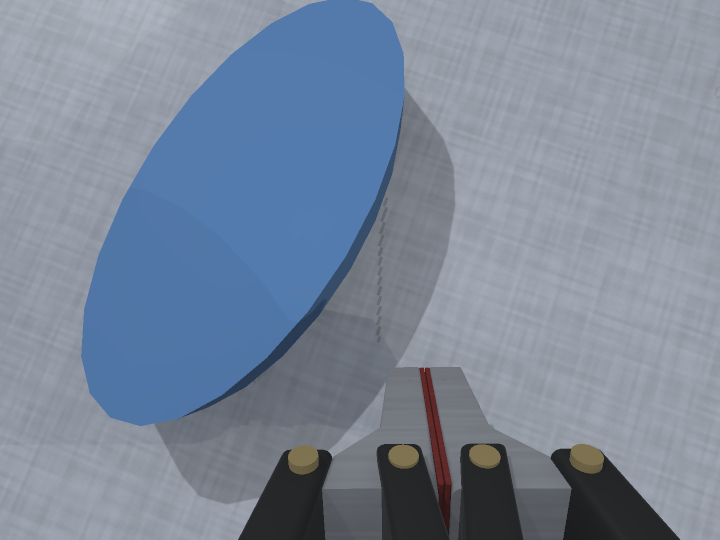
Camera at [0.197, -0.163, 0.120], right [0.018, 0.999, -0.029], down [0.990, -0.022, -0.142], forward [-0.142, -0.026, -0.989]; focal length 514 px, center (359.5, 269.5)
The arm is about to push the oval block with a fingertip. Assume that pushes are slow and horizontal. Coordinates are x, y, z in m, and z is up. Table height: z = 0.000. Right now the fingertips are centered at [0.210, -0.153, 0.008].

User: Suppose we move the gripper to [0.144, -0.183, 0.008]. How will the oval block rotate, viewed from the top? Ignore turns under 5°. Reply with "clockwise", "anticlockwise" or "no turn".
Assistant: anticlockwise
